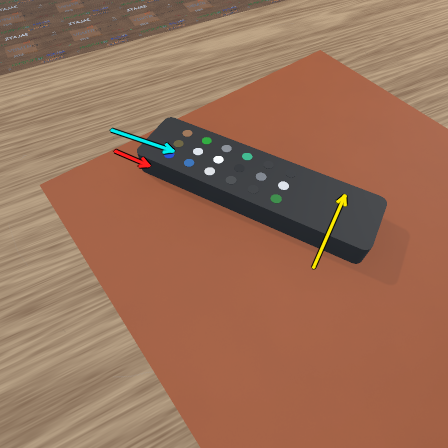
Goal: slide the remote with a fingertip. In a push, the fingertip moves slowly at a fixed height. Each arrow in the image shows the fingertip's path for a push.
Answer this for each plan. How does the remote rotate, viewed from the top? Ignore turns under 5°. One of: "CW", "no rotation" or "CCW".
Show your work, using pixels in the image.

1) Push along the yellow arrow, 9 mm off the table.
Center of mass: [254, 183]
Path: [313, 267] to [344, 196]
Looking along the push, its line passes 58 mm right of the center of mass.
Pushing on the right turns it counterclockwise.
Answer: CCW
